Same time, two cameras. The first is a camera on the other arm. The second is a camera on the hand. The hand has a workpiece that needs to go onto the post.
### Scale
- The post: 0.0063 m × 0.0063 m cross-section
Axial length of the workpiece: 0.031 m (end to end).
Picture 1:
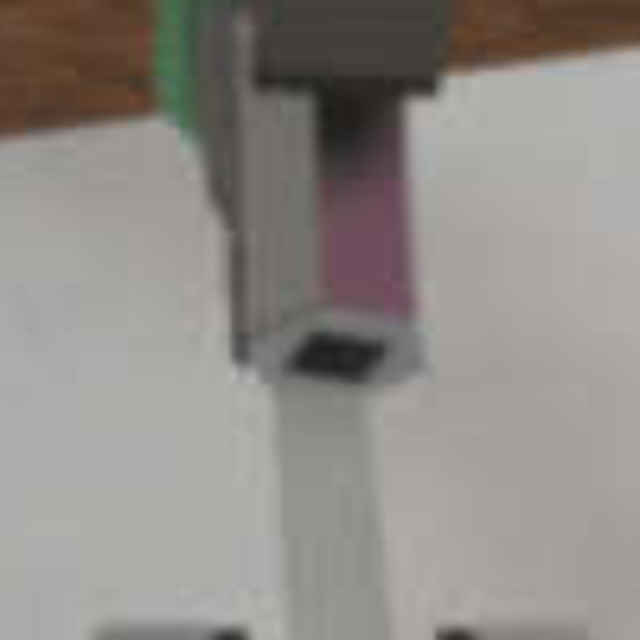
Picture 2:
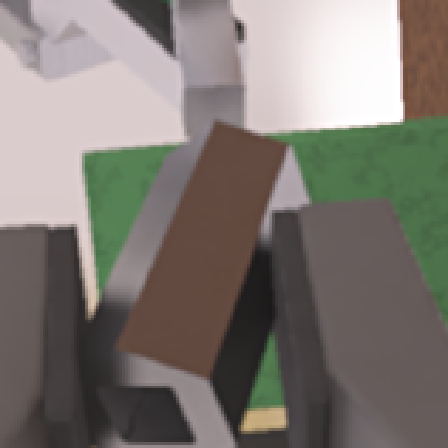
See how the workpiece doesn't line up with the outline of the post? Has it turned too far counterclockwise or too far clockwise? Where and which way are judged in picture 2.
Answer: counterclockwise
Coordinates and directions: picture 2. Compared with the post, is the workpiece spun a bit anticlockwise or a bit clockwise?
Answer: anticlockwise
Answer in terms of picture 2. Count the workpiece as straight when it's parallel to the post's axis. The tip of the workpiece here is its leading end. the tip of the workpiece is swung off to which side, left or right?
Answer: right
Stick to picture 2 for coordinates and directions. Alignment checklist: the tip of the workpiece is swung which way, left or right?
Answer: right
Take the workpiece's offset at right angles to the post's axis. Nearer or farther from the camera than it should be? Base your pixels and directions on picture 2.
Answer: farther
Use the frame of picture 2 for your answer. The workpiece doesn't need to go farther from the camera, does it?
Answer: No, it doesn't.
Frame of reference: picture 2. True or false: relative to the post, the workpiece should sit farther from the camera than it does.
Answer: False
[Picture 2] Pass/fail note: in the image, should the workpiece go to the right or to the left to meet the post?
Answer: To the left
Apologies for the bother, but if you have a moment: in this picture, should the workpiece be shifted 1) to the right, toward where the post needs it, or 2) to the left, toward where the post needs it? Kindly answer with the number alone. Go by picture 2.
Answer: 2
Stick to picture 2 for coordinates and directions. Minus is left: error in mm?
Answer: 1.5 mm
